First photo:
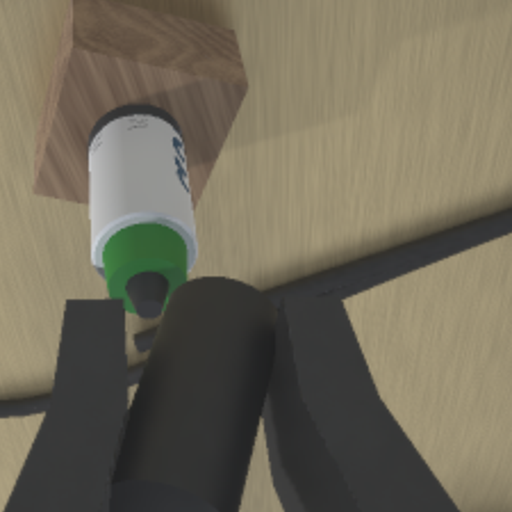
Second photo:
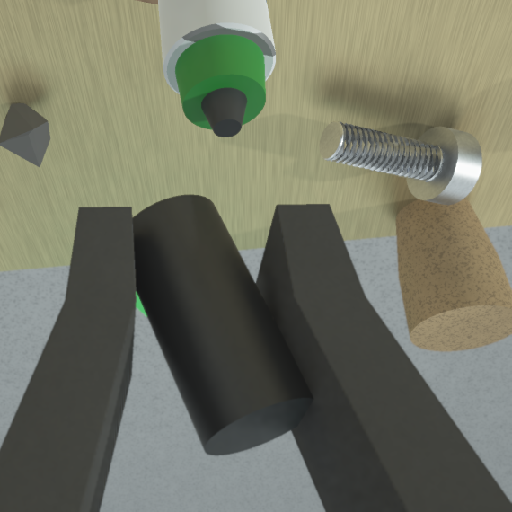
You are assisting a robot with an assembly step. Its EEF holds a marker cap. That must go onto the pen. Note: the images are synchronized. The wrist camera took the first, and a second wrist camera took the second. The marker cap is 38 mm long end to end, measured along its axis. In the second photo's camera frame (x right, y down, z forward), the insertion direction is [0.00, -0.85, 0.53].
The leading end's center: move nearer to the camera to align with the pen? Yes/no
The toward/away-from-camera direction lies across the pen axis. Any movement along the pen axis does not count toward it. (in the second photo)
yes

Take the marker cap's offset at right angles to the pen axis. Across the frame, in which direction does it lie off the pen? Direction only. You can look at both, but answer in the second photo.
left

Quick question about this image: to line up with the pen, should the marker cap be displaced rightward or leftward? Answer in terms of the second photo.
It should be displaced rightward.
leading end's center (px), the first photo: [223, 318]
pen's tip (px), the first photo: [149, 309]
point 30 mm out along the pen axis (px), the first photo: [160, 449]
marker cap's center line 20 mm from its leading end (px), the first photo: [194, 415]
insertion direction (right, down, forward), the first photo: [0.00, -0.73, 0.68]
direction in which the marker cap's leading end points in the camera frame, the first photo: [0.32, -0.71, 0.63]
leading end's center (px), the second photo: [166, 227]
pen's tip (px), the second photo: [227, 128]
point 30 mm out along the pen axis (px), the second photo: [246, 281]
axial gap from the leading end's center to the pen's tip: 13 mm
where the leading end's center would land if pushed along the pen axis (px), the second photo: [162, 168]
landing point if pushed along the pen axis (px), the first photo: [214, 263]
